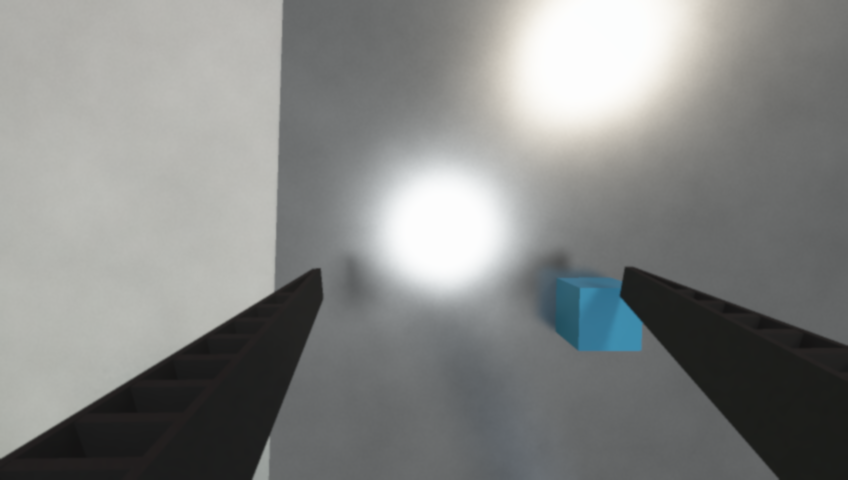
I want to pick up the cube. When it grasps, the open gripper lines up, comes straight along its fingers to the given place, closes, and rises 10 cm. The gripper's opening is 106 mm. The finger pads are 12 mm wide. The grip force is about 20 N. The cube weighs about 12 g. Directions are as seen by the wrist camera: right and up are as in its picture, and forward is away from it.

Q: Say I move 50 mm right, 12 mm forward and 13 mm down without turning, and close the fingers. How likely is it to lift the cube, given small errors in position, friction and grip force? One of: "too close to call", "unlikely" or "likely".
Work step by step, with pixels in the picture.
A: Open fingertips: (463, 314) and (736, 312)
Their height above the table: 17 mm
Way in: clear.
The fingers overlap it by 8 mm from their tips.
Width at the pads: 22 mm
Once gripped, the pads press on it head-on.
Weight: about 12 g
Center of mass: (595, 311)
The pads can hold that.
Answer: likely
